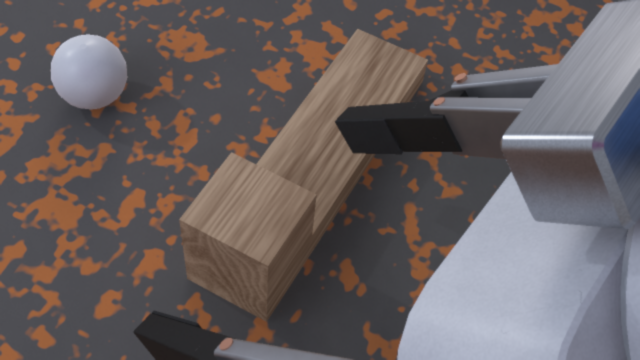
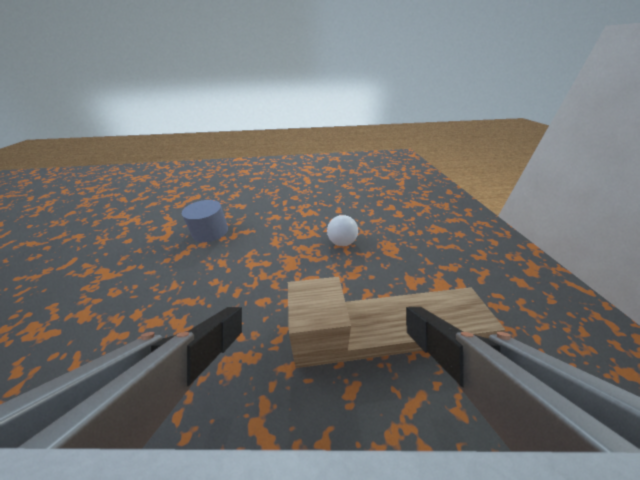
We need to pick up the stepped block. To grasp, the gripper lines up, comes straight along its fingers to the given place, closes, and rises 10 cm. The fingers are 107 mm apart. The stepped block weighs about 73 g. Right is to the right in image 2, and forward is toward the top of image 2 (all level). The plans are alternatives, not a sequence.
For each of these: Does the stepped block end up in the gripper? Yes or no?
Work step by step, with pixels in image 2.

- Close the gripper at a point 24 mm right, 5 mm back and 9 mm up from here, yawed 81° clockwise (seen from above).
Open fingertips: (342, 258) and (398, 427)
Their height above the table: 39 mm
Way in: clear.
The fingers overlap it by 20 mm from their tips.
Width at the pads: 37 mm
Once gripped, the pads press on it head-on.
Weight: about 73 g
Center of mass: (369, 321)
The pads can hold that.
Answer: Yes

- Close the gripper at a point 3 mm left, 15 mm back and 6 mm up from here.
Open fingertips: (229, 337) and (411, 337)
Their height above the table: 36 mm
Way in: clear.
The fingers overlap it by 8 mm from their tips.
Width at the pads: 35 mm
Once gripped, the pads press on it head-on.
Weight: about 73 g
Center of mass: (369, 321)
The pads can hold that.
Answer: Yes
